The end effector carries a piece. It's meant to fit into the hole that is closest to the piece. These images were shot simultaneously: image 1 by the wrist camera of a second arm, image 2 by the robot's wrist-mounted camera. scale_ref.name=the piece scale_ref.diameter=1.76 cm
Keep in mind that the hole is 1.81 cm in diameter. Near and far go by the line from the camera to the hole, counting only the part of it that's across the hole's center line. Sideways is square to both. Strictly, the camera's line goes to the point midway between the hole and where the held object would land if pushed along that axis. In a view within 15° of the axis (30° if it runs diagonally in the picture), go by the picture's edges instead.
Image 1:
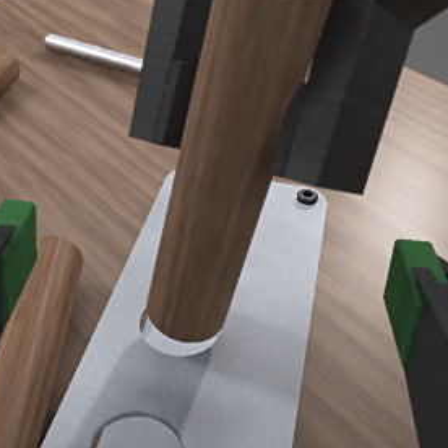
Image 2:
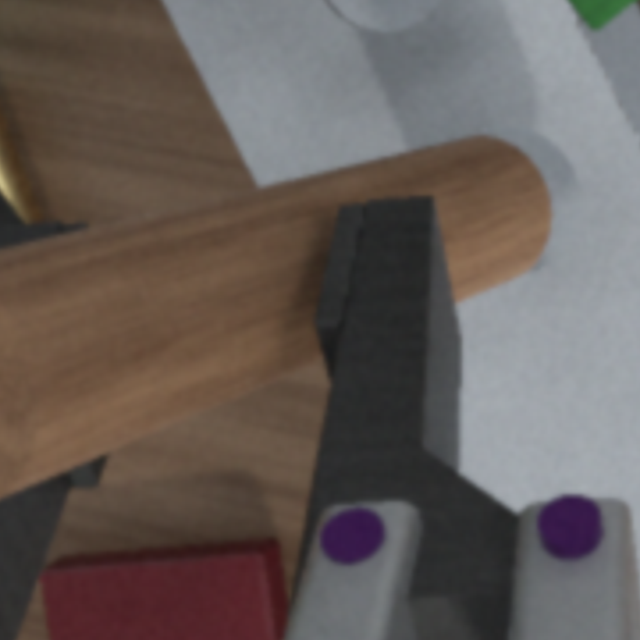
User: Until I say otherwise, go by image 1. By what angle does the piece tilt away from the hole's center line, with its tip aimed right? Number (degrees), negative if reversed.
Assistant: -9
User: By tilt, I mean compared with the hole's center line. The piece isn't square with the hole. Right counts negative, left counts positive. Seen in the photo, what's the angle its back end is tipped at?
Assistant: -9°
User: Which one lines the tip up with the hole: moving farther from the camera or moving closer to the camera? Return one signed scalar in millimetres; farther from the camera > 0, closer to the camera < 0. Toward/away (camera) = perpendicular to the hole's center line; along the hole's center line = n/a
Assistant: 0.5
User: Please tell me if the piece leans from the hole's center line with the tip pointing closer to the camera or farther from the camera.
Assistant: Farther
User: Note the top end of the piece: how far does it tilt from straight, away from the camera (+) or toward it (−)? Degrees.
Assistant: -6°
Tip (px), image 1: (186, 308)
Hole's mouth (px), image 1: (179, 323)
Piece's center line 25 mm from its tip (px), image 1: (207, 229)
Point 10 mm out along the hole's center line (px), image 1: (180, 291)
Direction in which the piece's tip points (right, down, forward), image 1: [-0.15, 0.77, 0.62]
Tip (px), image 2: (484, 209)
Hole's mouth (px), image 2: (508, 200)
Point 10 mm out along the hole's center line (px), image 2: (482, 212)
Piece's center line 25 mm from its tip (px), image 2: (370, 247)
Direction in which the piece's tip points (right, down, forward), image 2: [0.38, -0.07, 0.92]
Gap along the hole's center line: 5.3 mm
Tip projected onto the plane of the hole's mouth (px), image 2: (497, 203)
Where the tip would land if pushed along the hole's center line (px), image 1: (185, 326)
